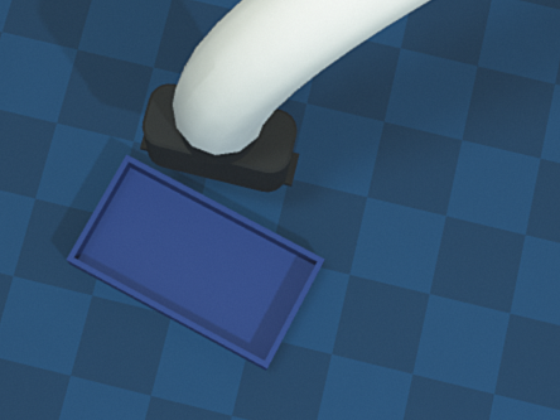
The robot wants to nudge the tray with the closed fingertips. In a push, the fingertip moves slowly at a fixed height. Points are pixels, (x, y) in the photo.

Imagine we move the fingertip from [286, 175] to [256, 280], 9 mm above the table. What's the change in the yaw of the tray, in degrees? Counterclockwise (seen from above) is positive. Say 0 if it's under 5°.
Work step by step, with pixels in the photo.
In the photo, it goes mostly down.
The center of mass is at [196, 262].
The push's line passes right of the center of mass.
Pushing down, right of the center of mass, turns it clockwise.
Answer: -24
